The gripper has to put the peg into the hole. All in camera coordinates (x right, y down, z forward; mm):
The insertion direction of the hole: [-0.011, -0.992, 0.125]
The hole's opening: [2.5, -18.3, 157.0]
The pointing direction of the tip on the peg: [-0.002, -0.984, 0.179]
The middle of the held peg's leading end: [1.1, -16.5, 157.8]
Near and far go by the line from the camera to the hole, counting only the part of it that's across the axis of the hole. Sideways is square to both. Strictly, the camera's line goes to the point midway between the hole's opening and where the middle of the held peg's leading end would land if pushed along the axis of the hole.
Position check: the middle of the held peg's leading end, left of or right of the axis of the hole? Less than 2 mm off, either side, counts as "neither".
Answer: neither
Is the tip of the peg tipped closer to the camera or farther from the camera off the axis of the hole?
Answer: Farther
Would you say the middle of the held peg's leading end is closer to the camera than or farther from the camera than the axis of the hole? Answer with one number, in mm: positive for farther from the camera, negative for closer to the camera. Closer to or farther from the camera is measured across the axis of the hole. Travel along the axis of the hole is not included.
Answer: 1
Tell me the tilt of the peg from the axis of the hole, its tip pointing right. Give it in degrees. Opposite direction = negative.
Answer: 0
